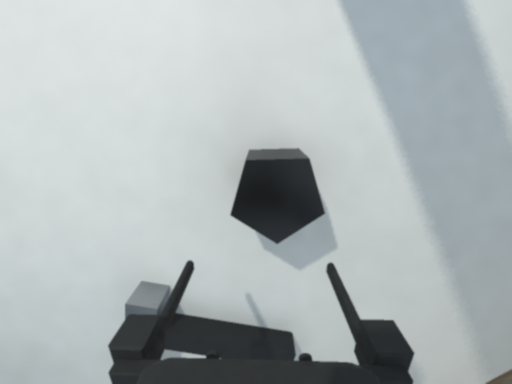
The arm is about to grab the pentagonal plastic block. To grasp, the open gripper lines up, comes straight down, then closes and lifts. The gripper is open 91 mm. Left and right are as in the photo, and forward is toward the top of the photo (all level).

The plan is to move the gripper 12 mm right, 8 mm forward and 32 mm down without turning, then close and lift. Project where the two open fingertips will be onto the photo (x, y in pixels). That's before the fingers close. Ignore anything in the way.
(219, 231) and (331, 233)

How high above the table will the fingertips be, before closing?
32 mm

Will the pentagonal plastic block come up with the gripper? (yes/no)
no

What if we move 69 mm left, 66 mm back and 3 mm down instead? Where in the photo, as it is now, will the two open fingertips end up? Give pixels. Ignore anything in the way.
(118, 328) and (229, 331)

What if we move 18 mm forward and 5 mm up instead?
(190, 246) and (331, 248)
